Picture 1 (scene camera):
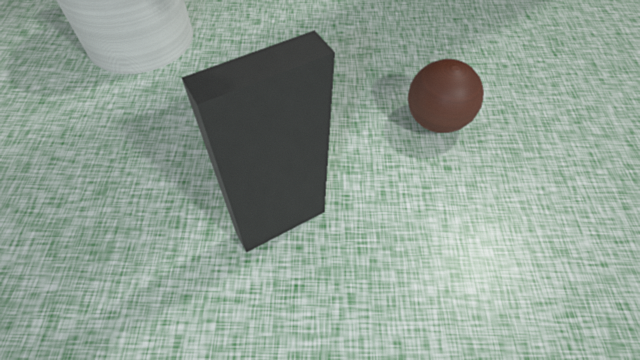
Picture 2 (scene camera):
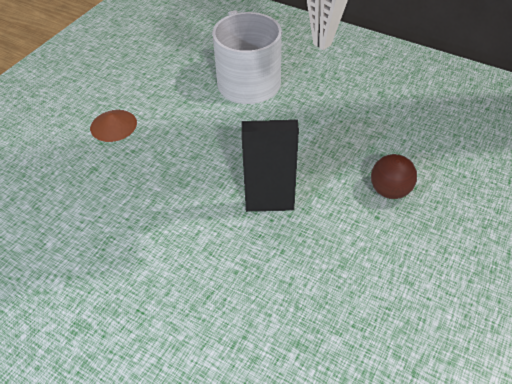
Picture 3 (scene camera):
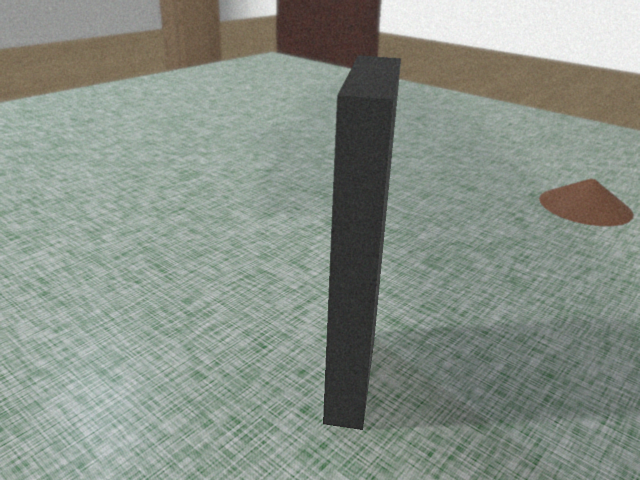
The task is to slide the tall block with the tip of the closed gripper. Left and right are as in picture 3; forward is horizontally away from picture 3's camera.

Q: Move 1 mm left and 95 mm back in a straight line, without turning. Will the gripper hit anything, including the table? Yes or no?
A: No
